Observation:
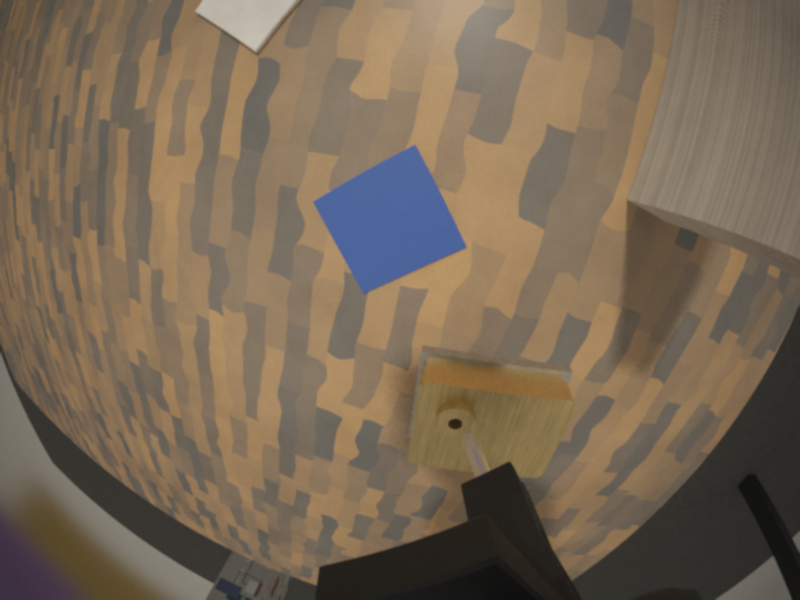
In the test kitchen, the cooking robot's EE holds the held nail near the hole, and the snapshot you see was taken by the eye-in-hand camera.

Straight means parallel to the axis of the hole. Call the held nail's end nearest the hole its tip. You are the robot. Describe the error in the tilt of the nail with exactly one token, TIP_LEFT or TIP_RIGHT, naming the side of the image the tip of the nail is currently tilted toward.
TIP_LEFT

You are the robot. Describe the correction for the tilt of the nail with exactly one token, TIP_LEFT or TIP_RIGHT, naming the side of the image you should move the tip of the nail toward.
TIP_RIGHT

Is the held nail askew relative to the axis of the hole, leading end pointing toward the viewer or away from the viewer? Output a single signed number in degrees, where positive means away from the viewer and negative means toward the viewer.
-5

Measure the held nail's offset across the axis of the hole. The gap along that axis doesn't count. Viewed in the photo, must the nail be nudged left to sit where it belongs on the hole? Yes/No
Yes

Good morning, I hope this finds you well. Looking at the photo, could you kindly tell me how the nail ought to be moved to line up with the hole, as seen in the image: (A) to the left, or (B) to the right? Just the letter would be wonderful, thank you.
A

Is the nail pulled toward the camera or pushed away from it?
pulled

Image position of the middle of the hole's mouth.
(455, 424)

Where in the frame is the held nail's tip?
(465, 427)

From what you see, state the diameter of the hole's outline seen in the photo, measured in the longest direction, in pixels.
15 px

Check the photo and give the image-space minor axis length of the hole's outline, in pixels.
11 px

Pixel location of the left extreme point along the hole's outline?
(447, 423)

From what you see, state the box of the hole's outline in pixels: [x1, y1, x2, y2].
[447, 418, 462, 429]

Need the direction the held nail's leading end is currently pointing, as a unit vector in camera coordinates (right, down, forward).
[-0.13, -0.43, 0.89]

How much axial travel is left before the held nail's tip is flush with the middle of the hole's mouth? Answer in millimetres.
5 mm

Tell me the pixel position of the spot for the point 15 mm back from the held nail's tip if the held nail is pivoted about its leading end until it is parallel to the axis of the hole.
(464, 455)

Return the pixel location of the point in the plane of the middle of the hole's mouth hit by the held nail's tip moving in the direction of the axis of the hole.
(465, 420)

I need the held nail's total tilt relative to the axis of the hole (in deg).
18°
